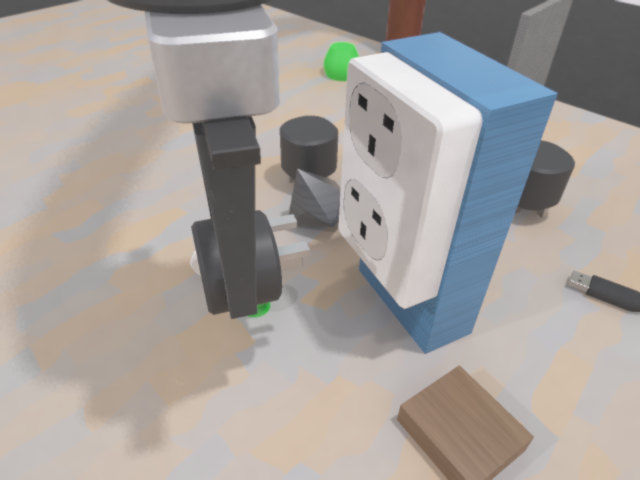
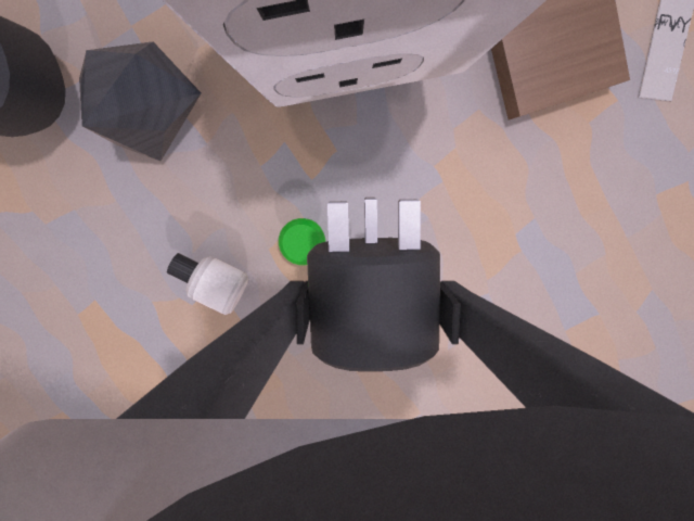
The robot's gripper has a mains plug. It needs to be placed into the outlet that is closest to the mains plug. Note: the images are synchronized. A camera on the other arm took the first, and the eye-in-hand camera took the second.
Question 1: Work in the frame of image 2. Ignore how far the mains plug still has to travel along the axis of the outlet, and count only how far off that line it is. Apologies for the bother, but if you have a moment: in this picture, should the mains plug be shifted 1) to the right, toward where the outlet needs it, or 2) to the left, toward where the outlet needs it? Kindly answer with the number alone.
2
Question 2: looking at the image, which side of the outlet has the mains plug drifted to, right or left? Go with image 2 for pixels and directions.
right
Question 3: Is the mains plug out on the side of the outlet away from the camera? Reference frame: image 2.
Yes
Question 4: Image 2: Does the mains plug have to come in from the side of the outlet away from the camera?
Yes
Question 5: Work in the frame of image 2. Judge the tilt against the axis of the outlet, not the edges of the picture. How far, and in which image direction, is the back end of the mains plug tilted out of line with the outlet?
8° to the left
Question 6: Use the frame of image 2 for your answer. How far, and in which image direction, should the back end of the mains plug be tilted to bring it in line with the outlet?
8° to the right
